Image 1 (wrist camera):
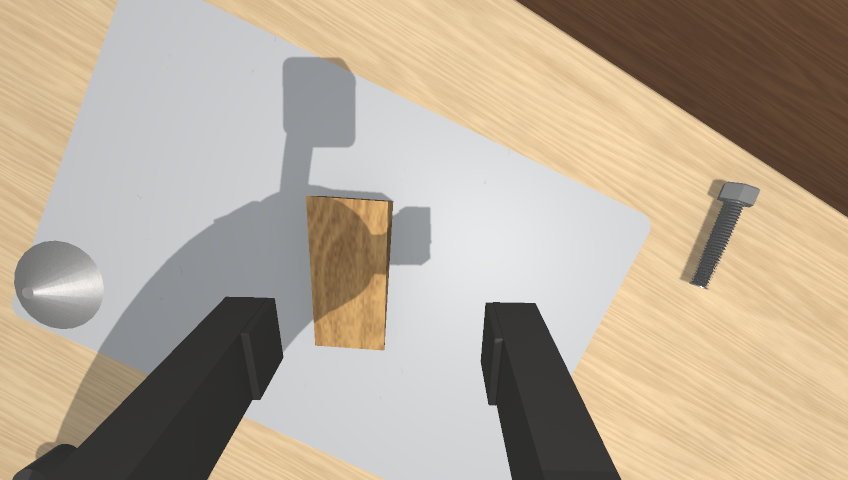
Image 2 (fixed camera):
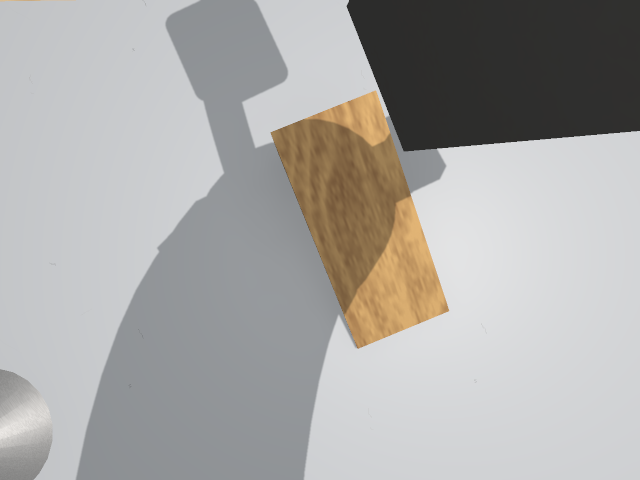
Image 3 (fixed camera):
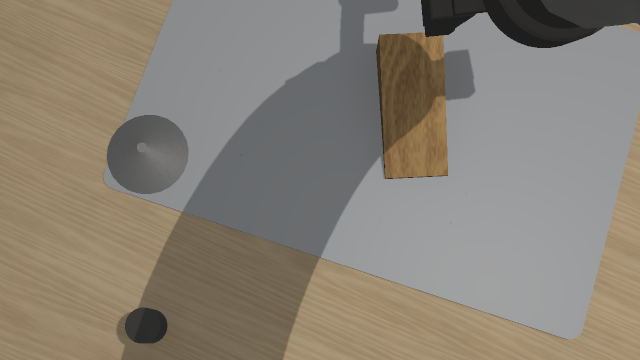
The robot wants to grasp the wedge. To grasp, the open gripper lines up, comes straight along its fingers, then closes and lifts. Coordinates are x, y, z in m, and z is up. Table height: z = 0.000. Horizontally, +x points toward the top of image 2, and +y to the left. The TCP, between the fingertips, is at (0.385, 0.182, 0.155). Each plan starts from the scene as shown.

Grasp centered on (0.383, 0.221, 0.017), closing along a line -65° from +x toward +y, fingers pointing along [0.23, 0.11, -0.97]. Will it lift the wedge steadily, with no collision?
Yes.

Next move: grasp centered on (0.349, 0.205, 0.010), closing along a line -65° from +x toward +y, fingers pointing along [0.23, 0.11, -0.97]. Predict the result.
It's held firmly, and lifts cleanly.

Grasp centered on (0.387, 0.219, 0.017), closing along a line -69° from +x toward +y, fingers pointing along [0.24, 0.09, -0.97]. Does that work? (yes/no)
yes

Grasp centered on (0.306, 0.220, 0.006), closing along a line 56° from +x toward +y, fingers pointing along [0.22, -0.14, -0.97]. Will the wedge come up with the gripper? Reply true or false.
false

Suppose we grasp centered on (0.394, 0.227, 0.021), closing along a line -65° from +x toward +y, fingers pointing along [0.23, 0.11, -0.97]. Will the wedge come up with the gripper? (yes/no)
yes

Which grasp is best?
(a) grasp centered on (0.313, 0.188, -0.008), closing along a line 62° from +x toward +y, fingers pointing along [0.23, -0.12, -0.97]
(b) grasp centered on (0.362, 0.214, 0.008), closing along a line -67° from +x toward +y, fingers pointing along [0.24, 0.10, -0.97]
(b)

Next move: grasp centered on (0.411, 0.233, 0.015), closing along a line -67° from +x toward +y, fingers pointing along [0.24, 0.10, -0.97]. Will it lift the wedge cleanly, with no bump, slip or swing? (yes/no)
yes
